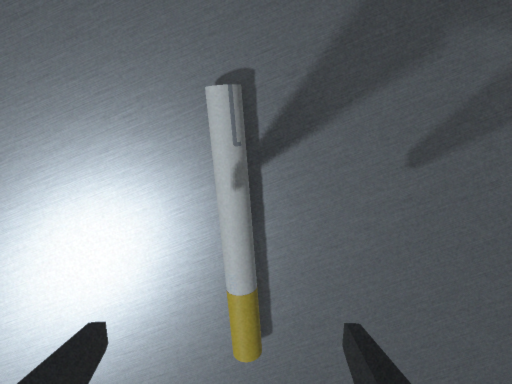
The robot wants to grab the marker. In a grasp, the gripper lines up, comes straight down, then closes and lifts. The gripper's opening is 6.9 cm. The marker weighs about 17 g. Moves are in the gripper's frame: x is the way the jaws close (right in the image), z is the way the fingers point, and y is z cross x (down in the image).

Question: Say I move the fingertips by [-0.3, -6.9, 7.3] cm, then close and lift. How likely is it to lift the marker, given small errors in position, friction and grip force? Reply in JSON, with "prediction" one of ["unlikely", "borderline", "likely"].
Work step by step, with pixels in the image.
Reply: Open fingertips: [154, 95] and [305, 97]
Their height above the table: 0.4 cm
Way in: clear.
The fingers overlap it by 1.2 cm from their tips.
Width at the pads: 1.5 cm
Once gripped, the pads press on it head-on.
Weight: about 17 g
Center of mass: [236, 233], 6.7 cm horizontally from the middle of where it's gripped
The pads can hold that.
Answer: {"prediction": "likely"}

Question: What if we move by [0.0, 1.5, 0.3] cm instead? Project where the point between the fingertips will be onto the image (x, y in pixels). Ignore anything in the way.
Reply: [227, 366]

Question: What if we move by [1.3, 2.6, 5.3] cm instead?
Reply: [262, 304]

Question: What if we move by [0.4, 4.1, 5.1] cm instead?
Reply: [243, 333]

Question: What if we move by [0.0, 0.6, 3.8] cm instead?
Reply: [233, 283]
